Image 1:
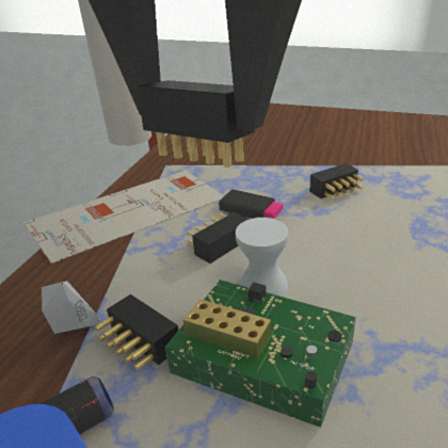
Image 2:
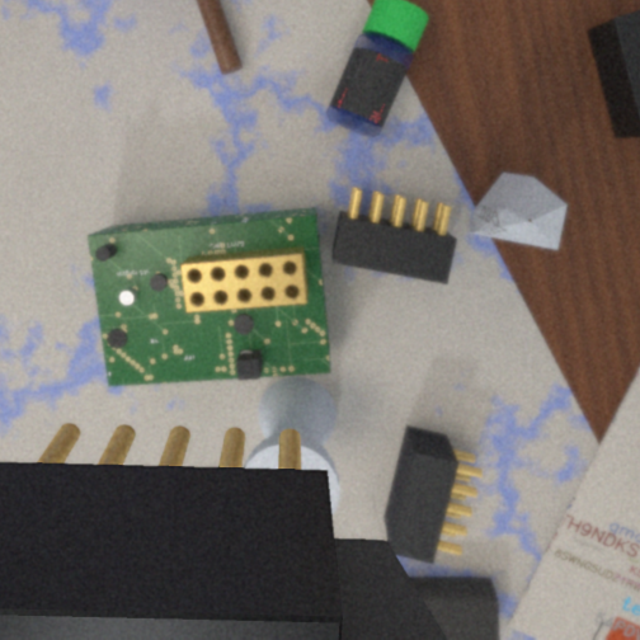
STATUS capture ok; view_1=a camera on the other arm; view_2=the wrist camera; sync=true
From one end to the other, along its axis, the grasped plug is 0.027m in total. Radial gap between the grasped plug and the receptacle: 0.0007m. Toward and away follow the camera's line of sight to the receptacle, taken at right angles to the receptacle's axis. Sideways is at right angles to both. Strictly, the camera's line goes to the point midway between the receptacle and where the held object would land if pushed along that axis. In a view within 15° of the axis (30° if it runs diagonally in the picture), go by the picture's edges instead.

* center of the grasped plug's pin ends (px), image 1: (200, 157)
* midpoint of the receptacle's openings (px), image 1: (226, 319)
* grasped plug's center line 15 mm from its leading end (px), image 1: (197, 119)
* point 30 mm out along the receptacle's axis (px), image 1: (222, 272)
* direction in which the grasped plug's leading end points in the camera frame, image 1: [0.01, 0.89, 0.46]
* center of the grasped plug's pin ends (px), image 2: (180, 458)
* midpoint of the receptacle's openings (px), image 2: (242, 284)
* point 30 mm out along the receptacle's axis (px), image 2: (223, 318)
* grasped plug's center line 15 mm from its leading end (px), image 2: (150, 559)
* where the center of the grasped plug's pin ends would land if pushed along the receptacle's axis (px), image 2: (260, 283)
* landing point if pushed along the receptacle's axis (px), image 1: (217, 315)
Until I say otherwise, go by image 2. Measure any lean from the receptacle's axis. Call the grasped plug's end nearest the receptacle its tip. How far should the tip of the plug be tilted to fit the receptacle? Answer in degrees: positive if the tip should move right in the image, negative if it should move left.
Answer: +6.7°
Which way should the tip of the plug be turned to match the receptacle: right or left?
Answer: Right
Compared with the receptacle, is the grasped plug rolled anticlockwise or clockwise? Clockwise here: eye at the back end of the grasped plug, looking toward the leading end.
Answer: clockwise
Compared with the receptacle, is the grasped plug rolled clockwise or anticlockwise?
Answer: clockwise
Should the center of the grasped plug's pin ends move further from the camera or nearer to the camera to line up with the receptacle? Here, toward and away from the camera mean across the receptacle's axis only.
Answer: further
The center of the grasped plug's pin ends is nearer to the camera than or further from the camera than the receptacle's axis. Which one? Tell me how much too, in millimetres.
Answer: 2.9 mm nearer
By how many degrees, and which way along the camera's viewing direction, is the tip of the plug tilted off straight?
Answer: 3.7° toward the camera
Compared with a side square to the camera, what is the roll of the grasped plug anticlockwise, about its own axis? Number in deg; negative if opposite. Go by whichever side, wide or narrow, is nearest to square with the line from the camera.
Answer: +15.0
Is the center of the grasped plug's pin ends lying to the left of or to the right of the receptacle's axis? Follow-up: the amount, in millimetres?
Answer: 5.0 mm right
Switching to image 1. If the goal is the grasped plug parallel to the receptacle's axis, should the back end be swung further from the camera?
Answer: no
